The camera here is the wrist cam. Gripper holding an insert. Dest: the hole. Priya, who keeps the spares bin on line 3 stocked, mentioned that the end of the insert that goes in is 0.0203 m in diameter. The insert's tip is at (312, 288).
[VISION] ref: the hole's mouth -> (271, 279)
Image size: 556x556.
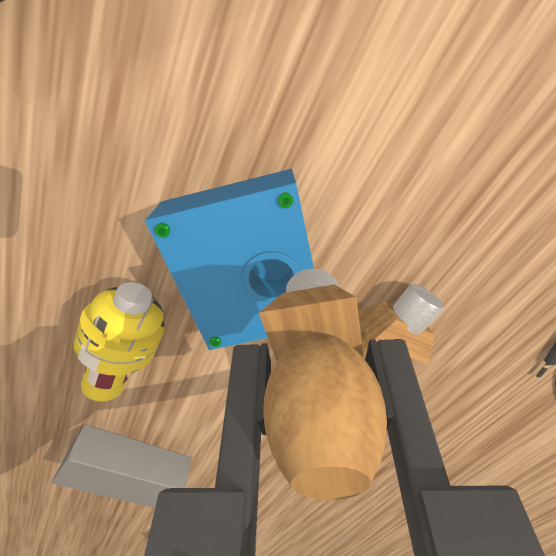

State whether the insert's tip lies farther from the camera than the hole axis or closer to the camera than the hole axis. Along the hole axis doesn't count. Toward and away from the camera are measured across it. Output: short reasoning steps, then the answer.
Leading end at (312, 288), hole at (271, 279)
Gap along the axis ≈ 20.2 mm
Pushed straight in, it lands at (306, 263)
Its miss has a component of 11.0 px closer to the camera
Scale that way ≈ 1.9 px/mm
Offset = 11.0 / 1.9 = 5.8 mm
So: Closer

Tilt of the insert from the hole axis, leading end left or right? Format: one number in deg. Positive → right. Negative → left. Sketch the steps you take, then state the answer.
Leading end at (312, 288)
50 mm back along its center line: (323, 407)
If it were straight, that would be at (336, 398)
The difference has a component of 14.3 px left
At about 3.89 px/mm, that's 14.3 / 3.89 = 3.7 mm
Its back end leans asin(3.7 / 50) = 4° that way, so its leading end points right
So: 4

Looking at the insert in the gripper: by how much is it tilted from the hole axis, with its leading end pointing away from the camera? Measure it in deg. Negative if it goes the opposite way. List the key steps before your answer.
Leading end at (312, 288)
50 mm back along its center line: (323, 407)
If it were straight, that would be at (336, 398)
The difference has a component of 8.0 px farther from the camera
At about 2.45 px/mm, that's 8.0 / 2.45 = 3.3 mm
Its back end leans asin(3.3 / 50) = 4° that way, so its leading end points closer to the camera
So: -4

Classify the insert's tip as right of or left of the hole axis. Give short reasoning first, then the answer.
Leading end at (312, 288), hole at (271, 279)
Gap along the axis ≈ 20.2 mm
Pushed straight in, it lands at (306, 263)
Its miss has a component of 36.4 px right
Scale that way ≈ 2.22 px/mm
Offset = 36.4 / 2.22 = 16.4 mm
So: Right

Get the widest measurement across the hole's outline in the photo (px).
45

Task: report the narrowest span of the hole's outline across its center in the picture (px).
38

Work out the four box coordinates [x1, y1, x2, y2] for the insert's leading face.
[287, 268, 336, 307]

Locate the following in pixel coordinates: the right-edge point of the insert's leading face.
(336, 287)

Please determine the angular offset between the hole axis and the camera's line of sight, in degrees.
32

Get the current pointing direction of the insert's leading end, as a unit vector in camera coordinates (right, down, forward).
[0.02, -0.59, 0.81]
